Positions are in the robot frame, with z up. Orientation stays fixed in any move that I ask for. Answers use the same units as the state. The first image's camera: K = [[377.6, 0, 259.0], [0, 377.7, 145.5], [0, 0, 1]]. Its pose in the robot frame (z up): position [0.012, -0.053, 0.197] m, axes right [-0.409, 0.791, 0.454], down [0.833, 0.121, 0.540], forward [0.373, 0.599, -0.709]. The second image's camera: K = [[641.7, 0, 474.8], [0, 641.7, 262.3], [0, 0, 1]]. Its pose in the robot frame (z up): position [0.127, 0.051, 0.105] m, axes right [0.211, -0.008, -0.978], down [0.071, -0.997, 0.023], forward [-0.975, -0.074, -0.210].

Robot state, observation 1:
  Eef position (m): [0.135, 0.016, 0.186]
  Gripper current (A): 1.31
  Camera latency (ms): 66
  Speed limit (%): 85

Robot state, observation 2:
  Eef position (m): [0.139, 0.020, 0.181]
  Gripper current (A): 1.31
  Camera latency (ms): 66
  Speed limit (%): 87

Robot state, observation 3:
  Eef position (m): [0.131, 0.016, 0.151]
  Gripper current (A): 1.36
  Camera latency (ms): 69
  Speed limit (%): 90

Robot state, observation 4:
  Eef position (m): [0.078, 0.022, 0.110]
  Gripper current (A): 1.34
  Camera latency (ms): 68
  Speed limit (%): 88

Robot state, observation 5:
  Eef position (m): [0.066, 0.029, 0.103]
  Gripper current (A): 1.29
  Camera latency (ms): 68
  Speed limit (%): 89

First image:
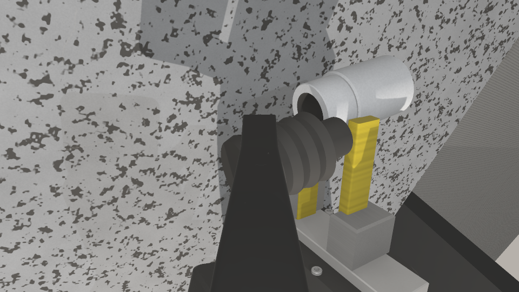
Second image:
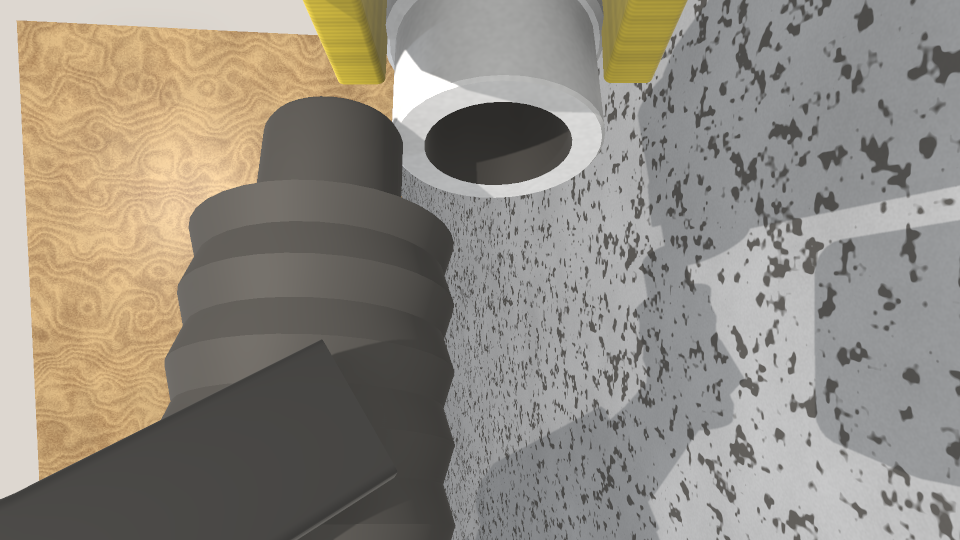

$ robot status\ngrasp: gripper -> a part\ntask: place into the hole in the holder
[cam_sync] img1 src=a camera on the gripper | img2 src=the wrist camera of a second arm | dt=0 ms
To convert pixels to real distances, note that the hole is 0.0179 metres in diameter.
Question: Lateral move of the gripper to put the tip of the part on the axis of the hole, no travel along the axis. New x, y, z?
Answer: [0.067, 0.028, 0.084]
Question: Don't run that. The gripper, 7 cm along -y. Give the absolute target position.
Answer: [0.066, -0.041, 0.103]
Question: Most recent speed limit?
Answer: 89%
